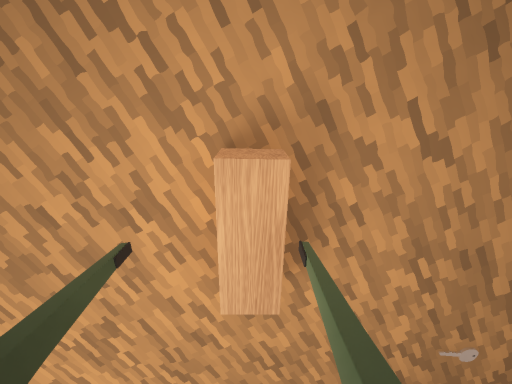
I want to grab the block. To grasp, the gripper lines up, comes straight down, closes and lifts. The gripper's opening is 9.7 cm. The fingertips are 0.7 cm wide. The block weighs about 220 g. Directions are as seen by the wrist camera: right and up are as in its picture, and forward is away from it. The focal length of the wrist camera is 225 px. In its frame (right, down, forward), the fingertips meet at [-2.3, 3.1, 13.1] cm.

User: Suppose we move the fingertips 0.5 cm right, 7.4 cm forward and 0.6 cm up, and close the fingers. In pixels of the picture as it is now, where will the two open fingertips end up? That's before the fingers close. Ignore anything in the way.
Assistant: [182, 220] and [288, 219]

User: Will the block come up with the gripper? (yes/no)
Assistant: yes
